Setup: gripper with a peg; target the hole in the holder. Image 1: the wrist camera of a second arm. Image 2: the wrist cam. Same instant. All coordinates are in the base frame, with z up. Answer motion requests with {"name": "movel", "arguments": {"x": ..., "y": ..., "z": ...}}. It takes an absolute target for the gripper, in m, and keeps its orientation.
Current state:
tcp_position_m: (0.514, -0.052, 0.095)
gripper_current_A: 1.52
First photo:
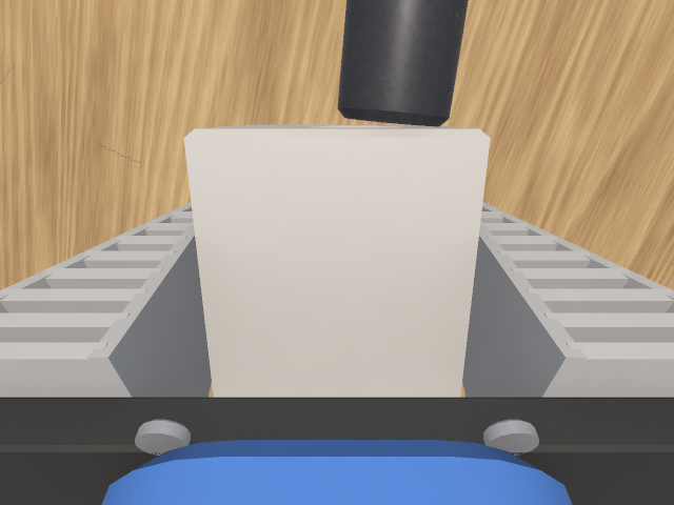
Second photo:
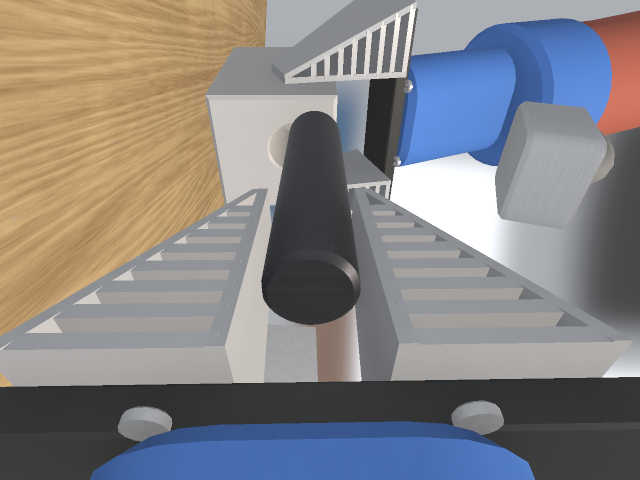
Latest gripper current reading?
1.52 A
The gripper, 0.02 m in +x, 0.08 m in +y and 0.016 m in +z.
{"name": "movel", "arguments": {"x": 0.534, "y": 0.028, "z": 0.111}}
